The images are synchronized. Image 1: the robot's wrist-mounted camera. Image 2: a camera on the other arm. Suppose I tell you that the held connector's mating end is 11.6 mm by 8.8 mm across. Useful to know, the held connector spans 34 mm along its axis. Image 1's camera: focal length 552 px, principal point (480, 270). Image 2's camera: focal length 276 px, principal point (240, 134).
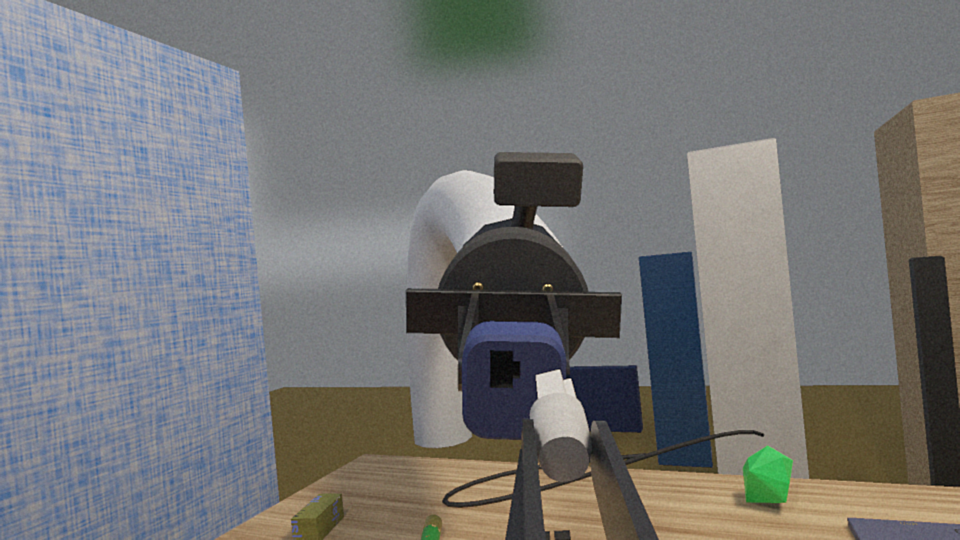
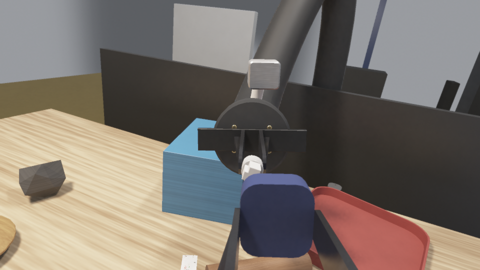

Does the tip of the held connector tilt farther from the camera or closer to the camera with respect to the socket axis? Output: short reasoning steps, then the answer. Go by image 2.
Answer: Tip at (252, 178)
30 mm back along its center line: (252, 164)
If it were straight, that would be at (252, 163)
The difference has a component of 1.8 px farther from the camera
At about 1.44 px/mm, that's 1.8 / 1.44 = 1.2 mm
Its tail end leans asin(1.2 / 30) = 2° that way, so its tip points closer to the camera
Final answer: Closer
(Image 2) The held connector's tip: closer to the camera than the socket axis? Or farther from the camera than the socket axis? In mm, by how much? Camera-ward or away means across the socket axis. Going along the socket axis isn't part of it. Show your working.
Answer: Image 2: tip at (252, 178), socket at (281, 193)
Image 1: tip at (553, 391), socket at (501, 369)
Let g be the gap along the axis, d the offset away from image 2's camera, and s the offset to the right in image 2
s ≈ -14.1 mm
In image 2 it looks 12.3 mm out along the axis: 0.4 g - 0.91 d - 0.12 s = 12.3
In image 1 it looks 5.2 mm out along the axis: 0.35 g + 0.93 d - 0.13 s = 5.2
Solving: g = 18.7 mm, d = -3.4 mm
Final answer: 3.4 mm closer
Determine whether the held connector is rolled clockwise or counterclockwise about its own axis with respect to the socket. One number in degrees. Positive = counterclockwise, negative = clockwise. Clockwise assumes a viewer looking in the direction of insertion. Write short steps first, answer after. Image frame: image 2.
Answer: Across its tip, its midline runs from (244, 175) to (259, 180)
Matched to the socket, that would run from (244, 178) to (260, 178)
So it's rolled about 17° counterclockwise
Final answer: 17
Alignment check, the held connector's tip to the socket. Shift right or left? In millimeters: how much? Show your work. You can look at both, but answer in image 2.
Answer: Tip at (252, 178), socket at (281, 193)
Gap along the axis ≈ 18.8 mm
Pushed straight in, it lands at (252, 190)
Its miss has a component of 28.5 px left
Scale that way ≈ 2.02 px/mm
Offset = 28.5 / 2.02 = 14.1 mm
Final answer: 14.1 mm right
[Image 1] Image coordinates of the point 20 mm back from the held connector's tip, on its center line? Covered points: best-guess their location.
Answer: (558, 427)
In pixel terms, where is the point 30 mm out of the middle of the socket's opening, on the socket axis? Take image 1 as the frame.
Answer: (499, 410)
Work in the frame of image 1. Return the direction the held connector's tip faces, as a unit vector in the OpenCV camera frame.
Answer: [0.06, -0.22, 0.97]
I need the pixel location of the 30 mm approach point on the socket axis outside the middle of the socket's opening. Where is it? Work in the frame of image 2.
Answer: (276, 174)
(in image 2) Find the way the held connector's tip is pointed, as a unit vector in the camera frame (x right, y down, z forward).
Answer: [-0.04, 0.14, -0.99]
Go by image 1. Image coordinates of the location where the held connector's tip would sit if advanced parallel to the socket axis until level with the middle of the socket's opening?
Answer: (548, 367)
